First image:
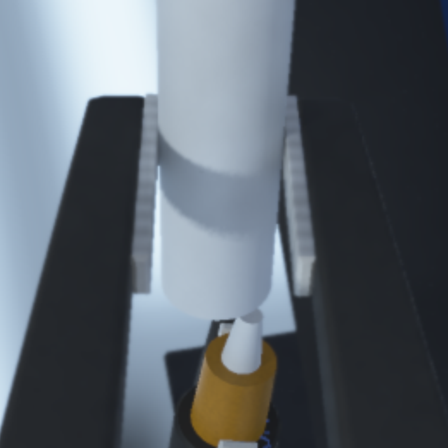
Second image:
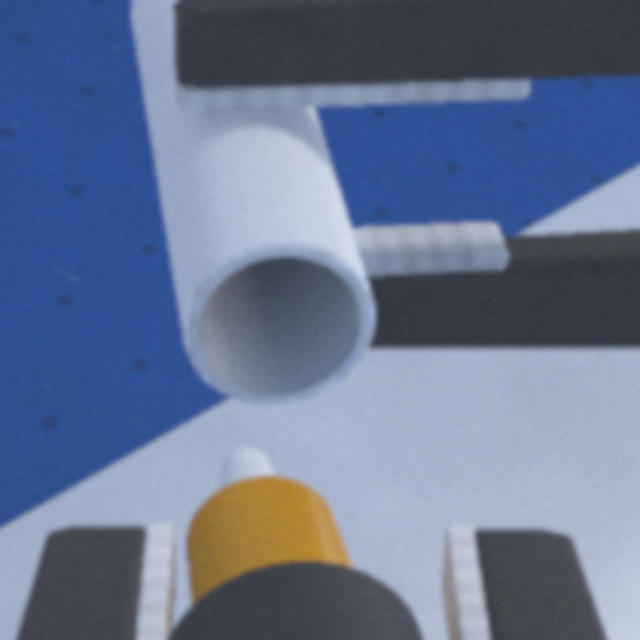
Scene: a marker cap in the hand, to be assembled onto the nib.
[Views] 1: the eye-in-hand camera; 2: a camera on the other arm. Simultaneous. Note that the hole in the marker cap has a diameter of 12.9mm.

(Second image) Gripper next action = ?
Tilt the marker cap's back end 6 deg away from the camera, pivoting on its leading end. Move the marker cap 0.54 cm left and 0.53 cm away from the camera. Then guide it straight on.
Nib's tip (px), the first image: (250, 314)
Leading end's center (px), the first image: (216, 281)
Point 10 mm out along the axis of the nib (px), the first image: (261, 265)
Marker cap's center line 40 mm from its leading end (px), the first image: (224, 23)
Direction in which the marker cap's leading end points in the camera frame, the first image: [-0.03, 0.76, 0.64]
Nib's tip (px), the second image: (244, 469)
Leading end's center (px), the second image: (280, 328)
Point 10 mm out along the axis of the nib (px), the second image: (229, 402)
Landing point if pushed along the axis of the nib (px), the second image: (299, 391)
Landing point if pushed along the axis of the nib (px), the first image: (207, 331)
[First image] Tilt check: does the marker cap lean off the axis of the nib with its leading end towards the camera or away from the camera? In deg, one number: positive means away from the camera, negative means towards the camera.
1
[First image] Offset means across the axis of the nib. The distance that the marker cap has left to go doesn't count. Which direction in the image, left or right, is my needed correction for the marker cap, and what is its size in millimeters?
Right, 5.7 mm
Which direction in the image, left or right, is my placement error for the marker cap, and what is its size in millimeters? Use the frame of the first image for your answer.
Left, 5.7 mm
